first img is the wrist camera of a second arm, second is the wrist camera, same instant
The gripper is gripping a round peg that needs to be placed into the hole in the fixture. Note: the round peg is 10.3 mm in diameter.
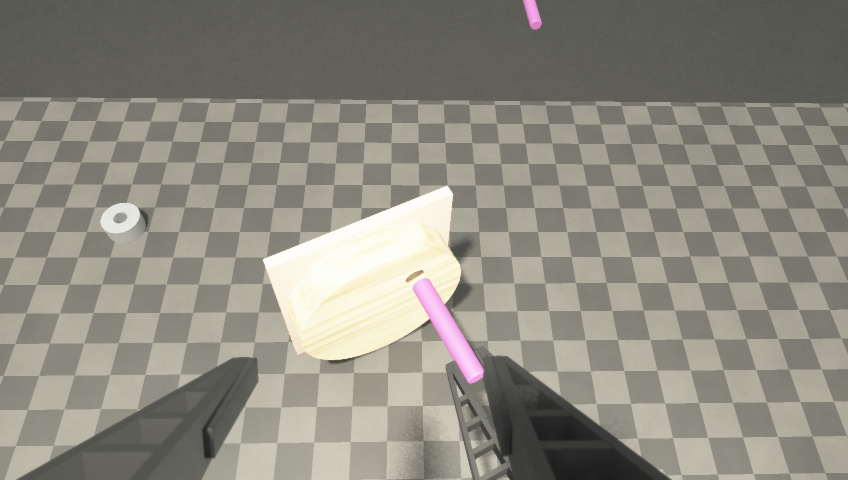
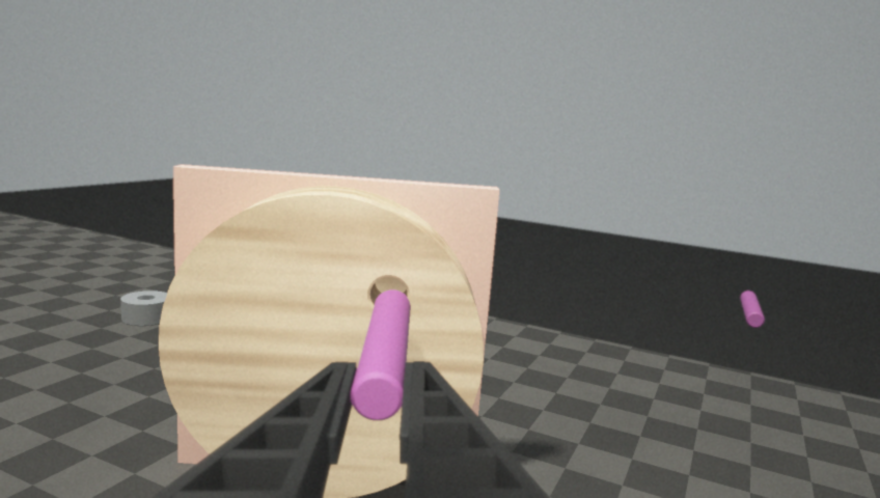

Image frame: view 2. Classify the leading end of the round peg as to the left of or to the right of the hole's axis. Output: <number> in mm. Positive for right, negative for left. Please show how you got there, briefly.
Tip at [392, 306], hole at [388, 295]
Gap along the axis ≈ 3.1 mm
Pushed straight in, it lands at [393, 303]
Its miss has a component of 6.0 px right
Scale that way ≈ 3.48 px/mm
Offset = 6.0 / 3.48 = 1.7 mm
=> 1.7
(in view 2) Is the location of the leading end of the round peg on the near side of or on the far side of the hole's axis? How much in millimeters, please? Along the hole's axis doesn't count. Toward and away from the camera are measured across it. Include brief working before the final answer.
View 2: tip at [392, 306], hole at [388, 295]
View 1: tip at [420, 283], hole at [415, 277]
Let g be the gap along the axis, d the offset away from view 2's camera, and s the offset to the right in view 2
s ≈ 1.7 mm
In view 2 it looks 2.8 mm out along the axis: 0.29 g + 0.96 d - 0.02 s = 2.8
In view 1 it looks 3.9 mm out along the axis: 0.9 g + 0.41 d + 0.17 s = 3.9
Solving: g = 3.1 mm, d = 2.0 mm
=> 2.0 mm to the far side
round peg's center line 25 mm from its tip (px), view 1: [443, 321]
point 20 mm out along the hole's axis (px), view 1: [433, 308]
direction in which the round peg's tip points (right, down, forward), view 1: [-0.47, -0.75, 0.47]
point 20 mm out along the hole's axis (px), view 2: [384, 317]
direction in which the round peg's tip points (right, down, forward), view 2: [-0.02, -0.22, 0.98]
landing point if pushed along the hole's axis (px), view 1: [417, 278]
